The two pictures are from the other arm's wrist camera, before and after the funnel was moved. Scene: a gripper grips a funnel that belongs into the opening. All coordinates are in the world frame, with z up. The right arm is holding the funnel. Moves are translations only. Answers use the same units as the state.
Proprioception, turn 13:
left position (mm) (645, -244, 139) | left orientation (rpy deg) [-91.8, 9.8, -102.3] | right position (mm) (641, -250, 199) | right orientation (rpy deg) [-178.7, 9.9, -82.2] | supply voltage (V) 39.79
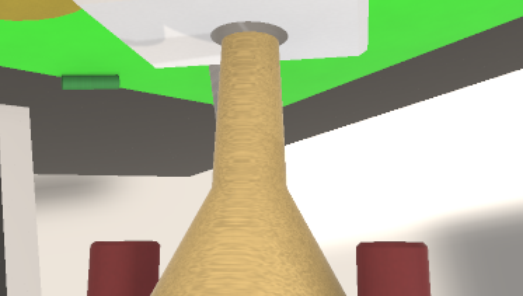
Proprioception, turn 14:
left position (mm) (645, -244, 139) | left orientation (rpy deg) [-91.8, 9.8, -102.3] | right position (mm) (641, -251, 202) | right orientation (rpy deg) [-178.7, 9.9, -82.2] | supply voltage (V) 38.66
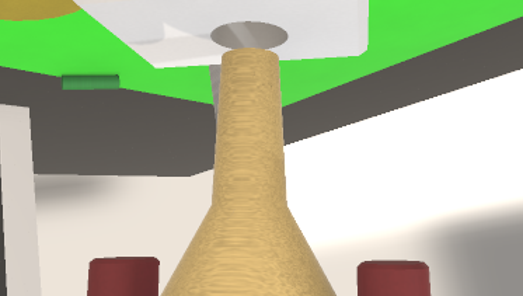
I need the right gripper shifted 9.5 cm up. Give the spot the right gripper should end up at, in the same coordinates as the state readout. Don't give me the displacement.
(641, -251, 297)
